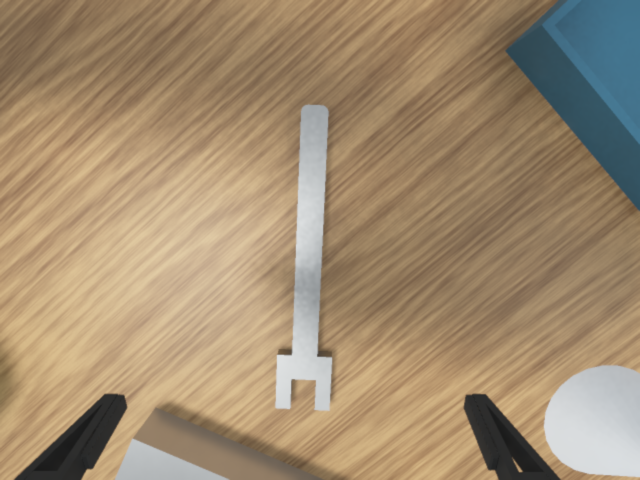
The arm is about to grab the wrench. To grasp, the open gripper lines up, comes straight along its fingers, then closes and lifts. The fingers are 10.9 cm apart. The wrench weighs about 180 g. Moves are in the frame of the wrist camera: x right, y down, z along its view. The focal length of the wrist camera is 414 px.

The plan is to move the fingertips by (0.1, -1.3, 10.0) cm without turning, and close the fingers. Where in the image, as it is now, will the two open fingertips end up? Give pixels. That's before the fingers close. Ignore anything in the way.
(211, 308) and (404, 308)

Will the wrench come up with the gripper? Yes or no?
Yes
